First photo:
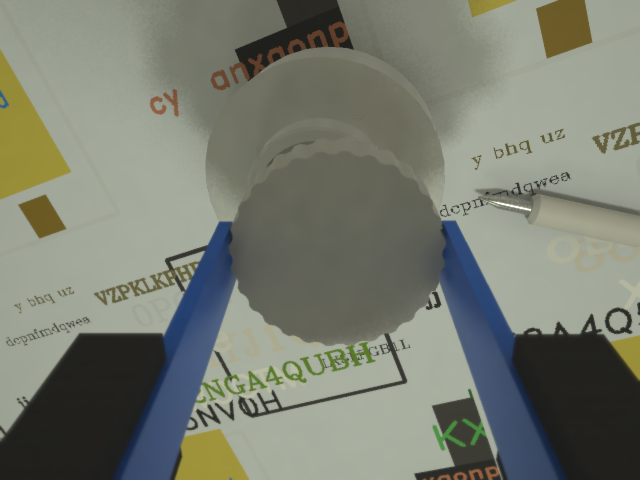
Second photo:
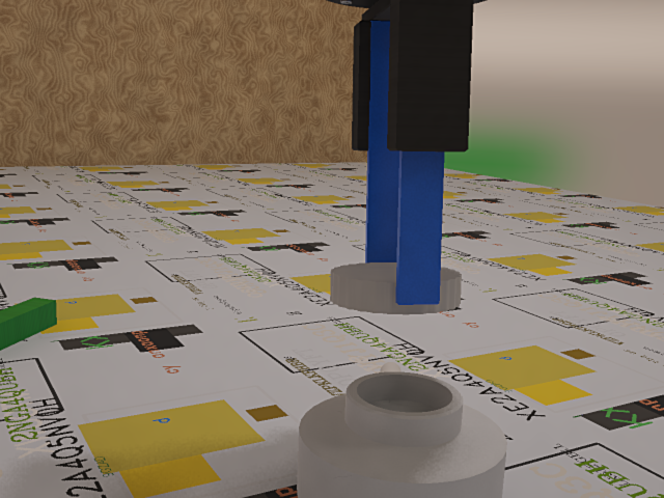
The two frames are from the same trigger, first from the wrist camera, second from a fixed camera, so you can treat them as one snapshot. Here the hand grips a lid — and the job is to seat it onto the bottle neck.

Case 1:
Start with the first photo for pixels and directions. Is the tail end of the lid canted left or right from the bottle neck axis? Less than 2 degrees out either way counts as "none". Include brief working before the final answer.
Leading end at [336, 236]
10 mm back along its center line: [336, 252]
If it were straight, that would be at [333, 253]
The difference has a component of 3.1 px right
At about 4.0 px/mm, that's 3.1 / 4.0 = 0.8 mm
Its tail end leans asin(0.8 / 10) = 5° that way, so its leading end points left
Answer: right
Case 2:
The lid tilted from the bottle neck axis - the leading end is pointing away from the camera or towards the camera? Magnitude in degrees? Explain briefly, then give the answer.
If it were straight, the lid would be seen about 26° from end-on
It's seen about 24° from end-on
Its tail end leans 26 - 24 = 2° towards the camera, so its leading end points away from the camera
Answer: away, 2 degrees
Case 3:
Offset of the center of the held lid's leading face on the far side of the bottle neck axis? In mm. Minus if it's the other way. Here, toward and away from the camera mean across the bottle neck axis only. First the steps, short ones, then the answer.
The first photo: leading end at [336, 236], bottle neck at [317, 199]
The second photo: leading end at [394, 300], bottle neck at [404, 392]
Let g be the gap along the axis, d the offset away from the first photo's camera, and s the offset to the right in the first photo
s ≈ 8.2 mm
In the first photo it looks 7.8 mm out along the axis: 0.38 g + 0.92 d - 0.05 s = 7.8
In the second photo it looks 36.7 mm out along the axis: 0.93 g + 0.02 d + 0.38 s = 36.7
Solving: g = 36.2 mm, d = -6.0 mm
Answer: -6.0
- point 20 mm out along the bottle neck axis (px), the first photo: [309, 223]
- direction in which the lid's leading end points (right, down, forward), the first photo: [0.03, -0.42, 0.91]
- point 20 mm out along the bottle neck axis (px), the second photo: [407, 346]
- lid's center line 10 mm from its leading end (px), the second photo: [395, 276]
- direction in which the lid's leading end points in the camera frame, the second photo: [-0.01, 0.99, 0.13]
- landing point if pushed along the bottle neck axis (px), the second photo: [389, 383]
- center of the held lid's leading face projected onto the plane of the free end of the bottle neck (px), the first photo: [345, 188]
